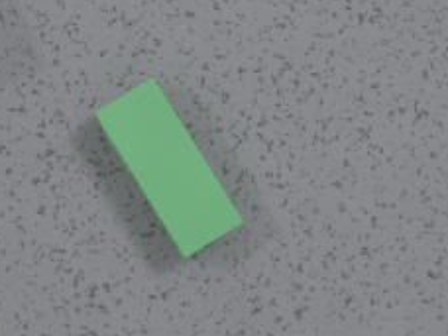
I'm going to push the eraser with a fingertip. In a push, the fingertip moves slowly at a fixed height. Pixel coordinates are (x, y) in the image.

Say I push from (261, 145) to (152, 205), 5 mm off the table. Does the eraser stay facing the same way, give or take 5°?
No.
